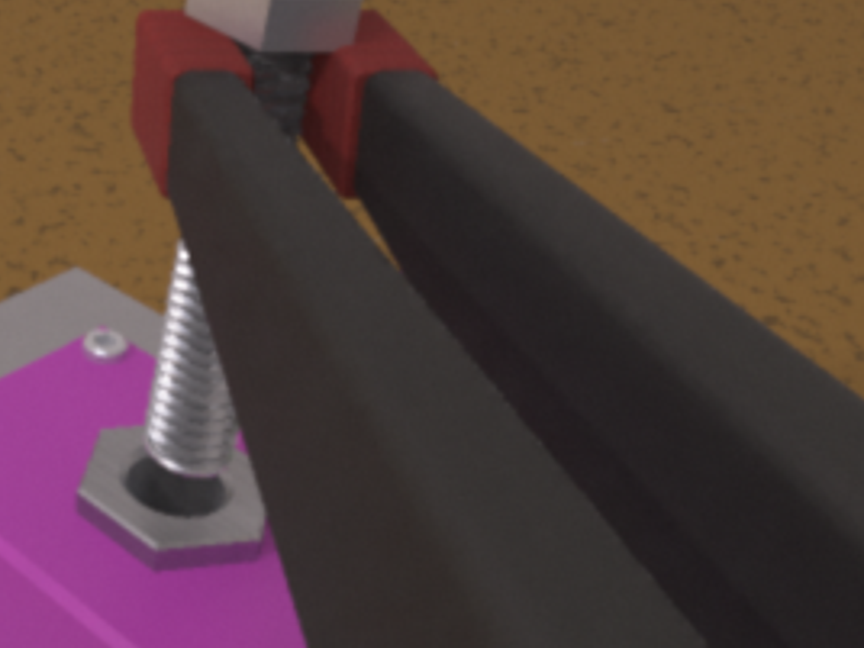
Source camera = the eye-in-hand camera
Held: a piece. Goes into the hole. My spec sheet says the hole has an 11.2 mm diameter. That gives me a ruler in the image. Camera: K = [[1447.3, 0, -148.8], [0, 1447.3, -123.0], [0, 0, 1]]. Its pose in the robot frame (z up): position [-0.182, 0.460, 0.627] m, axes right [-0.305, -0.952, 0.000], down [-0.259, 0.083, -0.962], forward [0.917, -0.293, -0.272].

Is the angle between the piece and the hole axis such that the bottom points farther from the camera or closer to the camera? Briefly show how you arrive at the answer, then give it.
If it were straight, the piece would be seen about 54° from end-on
It's seen about 51° from end-on
Its back end leans 54 - 51 = 3° closer to the camera, so its bottom points farther from the camera
Answer: farther
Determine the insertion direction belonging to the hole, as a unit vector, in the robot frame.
[0.00, 0.00, -1.00]
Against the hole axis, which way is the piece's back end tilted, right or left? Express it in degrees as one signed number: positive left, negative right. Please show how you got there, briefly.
Bottom at (187, 447)
50 mm back along its center line: (267, 39)
If it were straight, that would be at (218, 23)
The difference has a component of 49.6 px right
At about 10.39 px/mm, that's 49.6 / 10.39 = 4.8 mm
Its back end leans asin(4.8 / 50) = 6° that way, so its bottom points left
Answer: -6
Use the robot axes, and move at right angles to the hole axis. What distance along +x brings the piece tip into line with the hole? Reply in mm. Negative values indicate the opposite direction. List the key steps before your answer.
Move right ≈ -0.9 mm, along [-0.54, -0.84, 0.00]
Move farther from the camera ≈ 3.6 mm, along [0.84, -0.54, 0.00]
x: -0.9 × -0.54 + 3.6 × 0.84 = 3.5 mm
Answer: 3.5
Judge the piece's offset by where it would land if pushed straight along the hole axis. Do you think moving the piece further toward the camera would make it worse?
Yes
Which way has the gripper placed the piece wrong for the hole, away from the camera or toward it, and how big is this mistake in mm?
Toward the camera, 3.6 mm.
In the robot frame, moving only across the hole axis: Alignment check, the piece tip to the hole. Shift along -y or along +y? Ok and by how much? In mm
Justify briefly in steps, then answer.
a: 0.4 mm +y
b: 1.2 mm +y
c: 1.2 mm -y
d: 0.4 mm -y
Move right ≈ -0.9 mm, along [-0.54, -0.84, 0.00]
Move farther from the camera ≈ 3.6 mm, along [0.84, -0.54, 0.00]
y: -0.9 × -0.84 + 3.6 × -0.54 = -1.2 mm
Answer: c
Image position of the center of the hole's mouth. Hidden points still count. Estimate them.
(176, 478)
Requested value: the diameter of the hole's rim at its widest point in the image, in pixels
101 px
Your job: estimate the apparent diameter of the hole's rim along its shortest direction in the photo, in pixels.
63 px
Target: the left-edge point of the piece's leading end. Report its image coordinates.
(143, 436)
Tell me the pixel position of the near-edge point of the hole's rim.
(173, 511)
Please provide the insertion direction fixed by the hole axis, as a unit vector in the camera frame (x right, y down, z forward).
[0.00, 0.96, 0.27]
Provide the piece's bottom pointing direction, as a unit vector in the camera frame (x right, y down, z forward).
[-0.08, 0.94, 0.34]
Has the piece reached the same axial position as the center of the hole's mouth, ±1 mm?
no
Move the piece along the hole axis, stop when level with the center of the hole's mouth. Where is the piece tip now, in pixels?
(183, 501)
